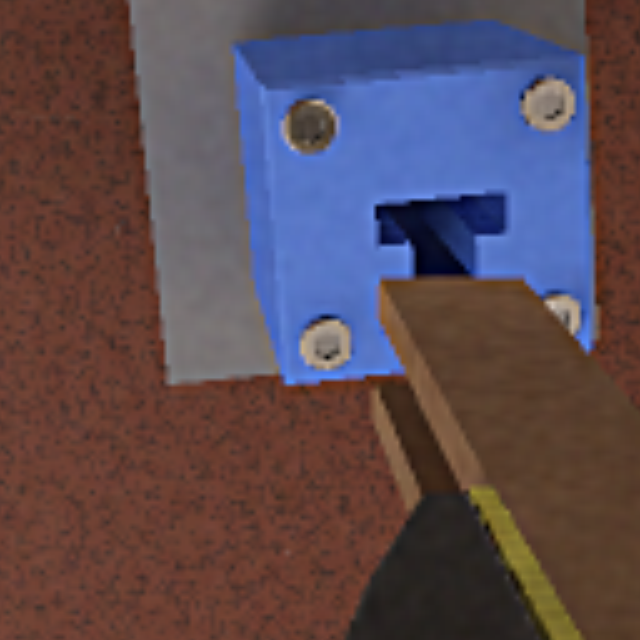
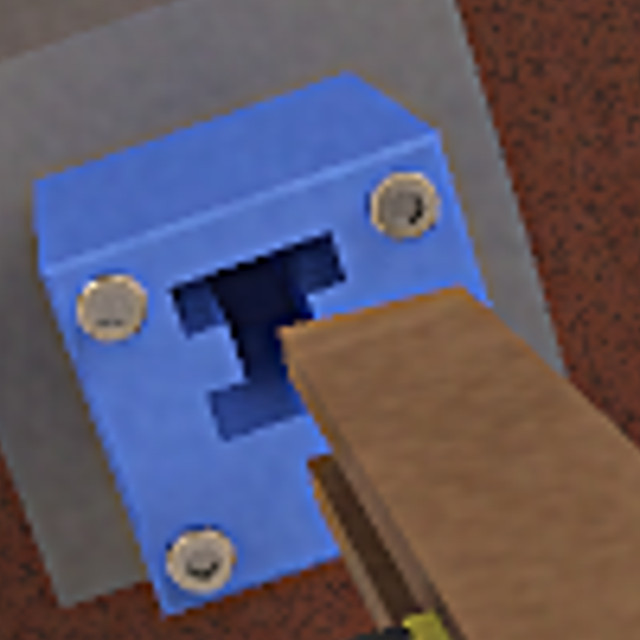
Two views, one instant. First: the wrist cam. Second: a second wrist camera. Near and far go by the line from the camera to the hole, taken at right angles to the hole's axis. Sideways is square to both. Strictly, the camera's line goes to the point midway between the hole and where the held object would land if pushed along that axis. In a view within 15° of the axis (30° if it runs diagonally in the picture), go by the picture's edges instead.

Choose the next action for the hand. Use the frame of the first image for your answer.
Roll the gripped object 6° counterclockwise, as seen from its tail end. Move the gripped object 6 mm right and 2 mm up in the image. Then push it straight in.
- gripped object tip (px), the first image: x=446, y=346
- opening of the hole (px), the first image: x=444, y=263
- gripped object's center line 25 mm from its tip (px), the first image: x=496, y=431
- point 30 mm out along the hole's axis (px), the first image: x=500, y=332
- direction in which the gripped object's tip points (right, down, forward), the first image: [0.01, -0.25, 0.97]
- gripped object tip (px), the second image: x=386, y=392
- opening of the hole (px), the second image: x=276, y=338
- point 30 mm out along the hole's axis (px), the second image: x=324, y=429
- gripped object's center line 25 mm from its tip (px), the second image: x=455, y=486
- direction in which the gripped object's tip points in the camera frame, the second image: [-0.01, -0.21, 0.98]
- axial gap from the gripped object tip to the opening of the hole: 29 mm
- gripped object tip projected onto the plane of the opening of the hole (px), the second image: x=329, y=308
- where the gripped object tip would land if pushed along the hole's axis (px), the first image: x=399, y=276
